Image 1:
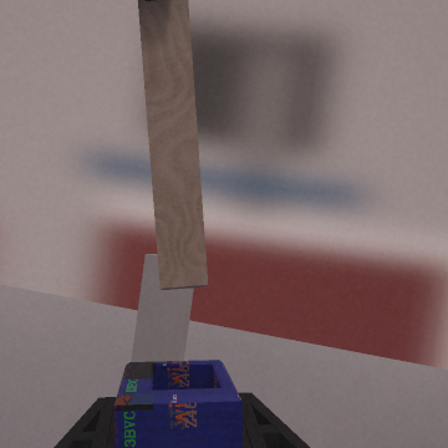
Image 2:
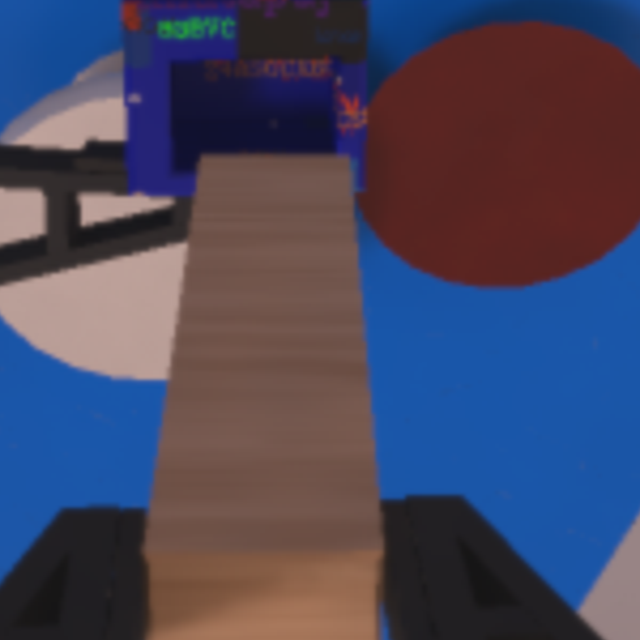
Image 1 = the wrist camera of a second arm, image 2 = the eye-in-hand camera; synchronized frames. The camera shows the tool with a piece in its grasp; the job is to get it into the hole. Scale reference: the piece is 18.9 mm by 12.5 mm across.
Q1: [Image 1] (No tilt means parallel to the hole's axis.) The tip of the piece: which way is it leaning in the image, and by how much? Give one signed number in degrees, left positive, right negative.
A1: -3°

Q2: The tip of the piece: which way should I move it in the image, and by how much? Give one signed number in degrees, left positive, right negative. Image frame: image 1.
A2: 3°

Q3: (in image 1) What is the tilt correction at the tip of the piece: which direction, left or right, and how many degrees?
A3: Left, 3°

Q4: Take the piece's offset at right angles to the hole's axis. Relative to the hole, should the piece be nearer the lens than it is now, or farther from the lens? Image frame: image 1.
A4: Nearer

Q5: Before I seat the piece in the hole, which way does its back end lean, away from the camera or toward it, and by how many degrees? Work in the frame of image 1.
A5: Toward the camera, by 3 degrees.

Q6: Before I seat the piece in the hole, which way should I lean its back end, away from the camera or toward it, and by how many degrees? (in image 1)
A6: Away from the camera, by 3 degrees.
